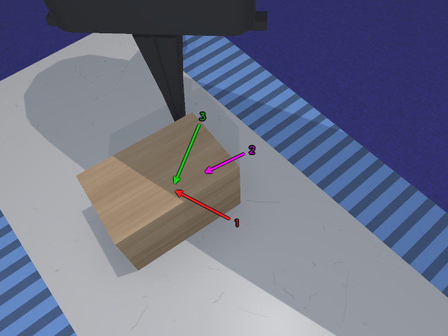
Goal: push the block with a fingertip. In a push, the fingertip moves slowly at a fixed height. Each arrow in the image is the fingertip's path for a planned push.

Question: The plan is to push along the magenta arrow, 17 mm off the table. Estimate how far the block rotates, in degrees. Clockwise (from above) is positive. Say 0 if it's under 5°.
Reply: 0
